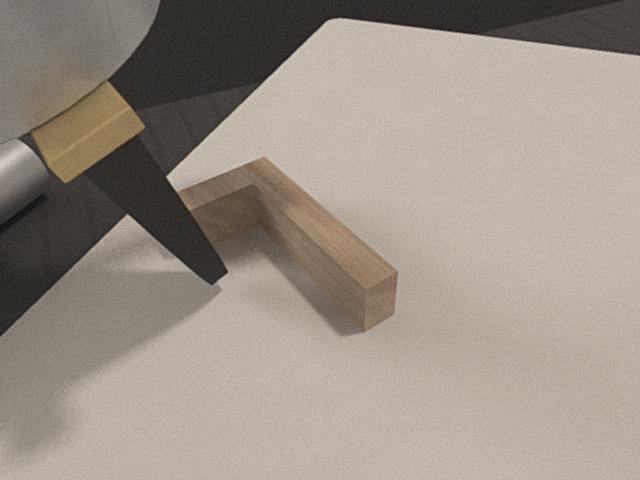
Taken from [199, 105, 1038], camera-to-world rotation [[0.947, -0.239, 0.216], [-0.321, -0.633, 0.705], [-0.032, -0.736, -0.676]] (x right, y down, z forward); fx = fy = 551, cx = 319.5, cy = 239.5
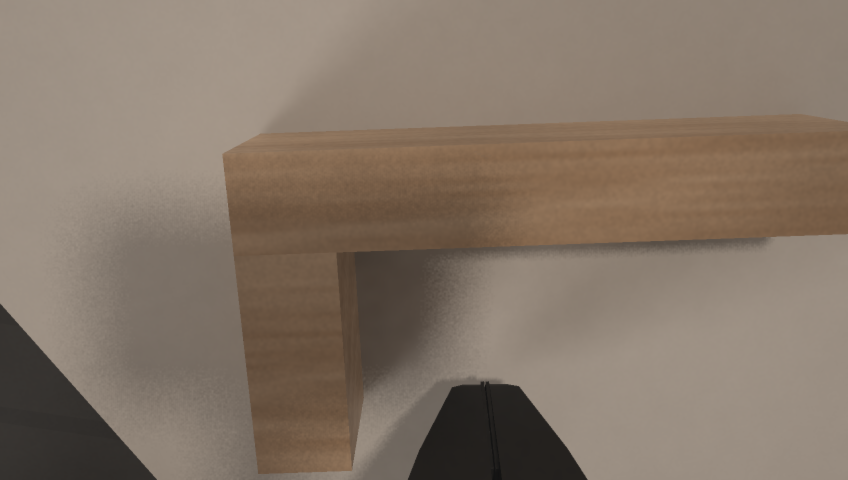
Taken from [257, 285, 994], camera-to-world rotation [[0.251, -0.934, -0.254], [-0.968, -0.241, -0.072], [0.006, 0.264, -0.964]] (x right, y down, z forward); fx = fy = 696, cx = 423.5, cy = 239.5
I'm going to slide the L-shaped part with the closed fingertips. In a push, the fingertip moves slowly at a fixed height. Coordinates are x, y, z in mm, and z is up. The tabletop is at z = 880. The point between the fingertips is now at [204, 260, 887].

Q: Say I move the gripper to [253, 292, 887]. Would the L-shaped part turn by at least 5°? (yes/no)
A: yes

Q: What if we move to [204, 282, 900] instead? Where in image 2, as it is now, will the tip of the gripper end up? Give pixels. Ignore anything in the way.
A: [353, 406]

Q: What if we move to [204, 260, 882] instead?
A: [482, 385]

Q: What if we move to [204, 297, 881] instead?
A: [279, 333]
